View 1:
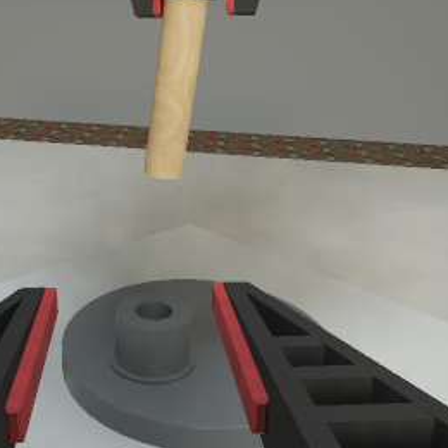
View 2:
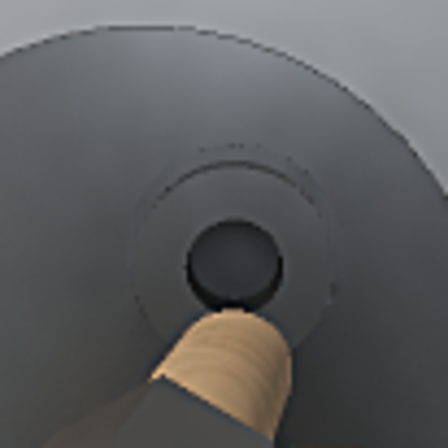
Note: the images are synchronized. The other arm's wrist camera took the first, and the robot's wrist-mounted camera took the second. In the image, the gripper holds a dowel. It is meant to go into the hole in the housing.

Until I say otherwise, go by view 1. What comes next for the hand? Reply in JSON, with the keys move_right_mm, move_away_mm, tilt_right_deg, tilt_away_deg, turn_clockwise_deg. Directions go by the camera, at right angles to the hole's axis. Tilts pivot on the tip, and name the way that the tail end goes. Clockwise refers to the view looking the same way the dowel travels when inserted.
{"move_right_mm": -1.2, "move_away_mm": -4.5, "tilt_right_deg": -5, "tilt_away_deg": 1, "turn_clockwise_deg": 0}
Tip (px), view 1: [163, 173]
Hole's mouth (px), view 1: [153, 310]
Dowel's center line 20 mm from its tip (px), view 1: [172, 103]
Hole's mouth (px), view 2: [234, 268]
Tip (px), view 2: [232, 369]
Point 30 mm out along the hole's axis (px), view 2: [234, 302]
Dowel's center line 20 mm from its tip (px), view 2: [209, 413]
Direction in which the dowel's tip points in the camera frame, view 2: [0.12, -0.15, 0.98]
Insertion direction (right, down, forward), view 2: [0.03, -0.15, 0.99]
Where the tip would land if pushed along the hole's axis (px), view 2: [233, 307]
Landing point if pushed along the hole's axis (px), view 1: [157, 304]
